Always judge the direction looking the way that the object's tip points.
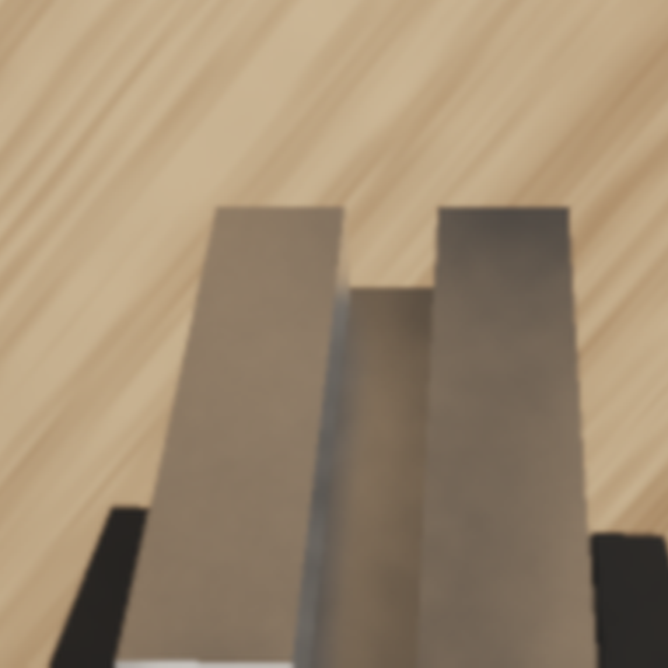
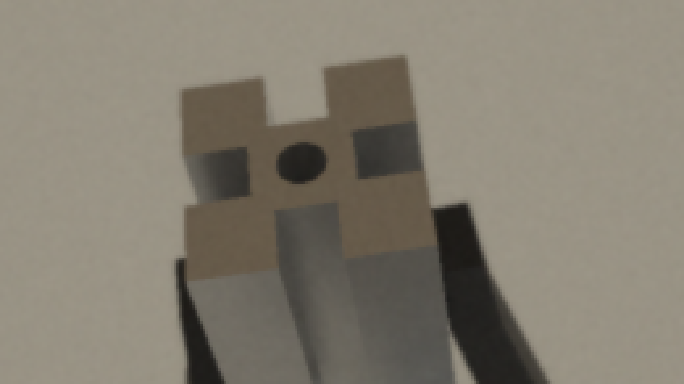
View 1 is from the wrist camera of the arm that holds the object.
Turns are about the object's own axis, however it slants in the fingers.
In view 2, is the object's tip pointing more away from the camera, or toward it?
toward

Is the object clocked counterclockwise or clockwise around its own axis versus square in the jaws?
counterclockwise

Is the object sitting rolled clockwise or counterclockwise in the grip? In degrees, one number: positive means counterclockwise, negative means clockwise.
+3
